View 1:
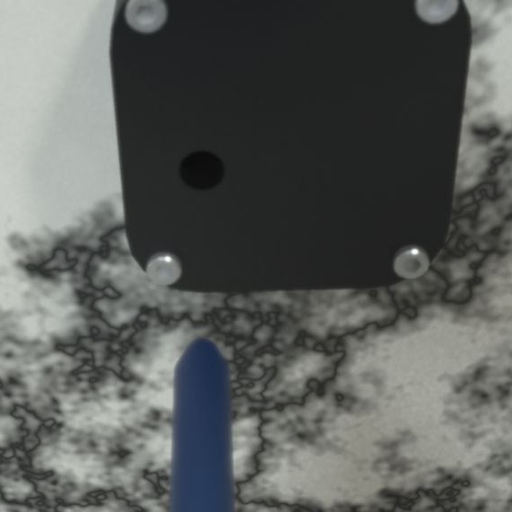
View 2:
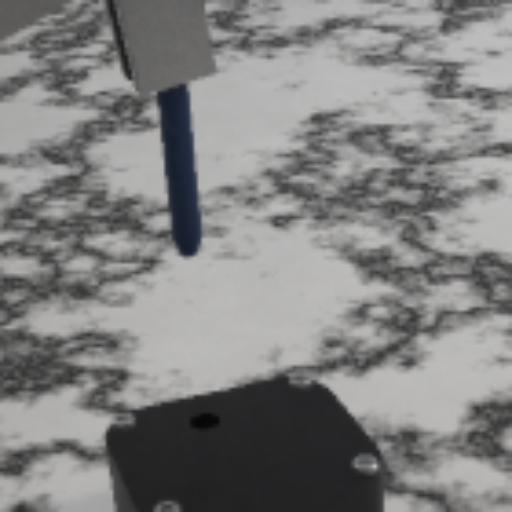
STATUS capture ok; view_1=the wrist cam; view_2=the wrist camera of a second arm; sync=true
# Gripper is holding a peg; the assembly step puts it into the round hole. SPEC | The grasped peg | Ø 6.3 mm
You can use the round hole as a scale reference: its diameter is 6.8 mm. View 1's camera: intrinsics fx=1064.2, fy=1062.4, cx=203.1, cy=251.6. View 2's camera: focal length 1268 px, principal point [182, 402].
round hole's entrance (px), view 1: [201, 170]
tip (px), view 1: [202, 350]
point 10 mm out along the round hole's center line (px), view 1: [201, 207]
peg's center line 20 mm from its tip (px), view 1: [202, 480]
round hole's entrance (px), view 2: [204, 421]
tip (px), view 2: [188, 254]
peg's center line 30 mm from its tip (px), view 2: [174, 112]
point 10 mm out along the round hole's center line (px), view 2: [200, 382]
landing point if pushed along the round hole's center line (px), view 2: [205, 421]
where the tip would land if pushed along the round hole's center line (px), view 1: [202, 169]

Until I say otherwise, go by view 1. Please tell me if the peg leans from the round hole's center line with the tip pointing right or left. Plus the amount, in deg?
0 degrees

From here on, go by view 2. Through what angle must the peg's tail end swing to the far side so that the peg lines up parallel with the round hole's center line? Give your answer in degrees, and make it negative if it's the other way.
0
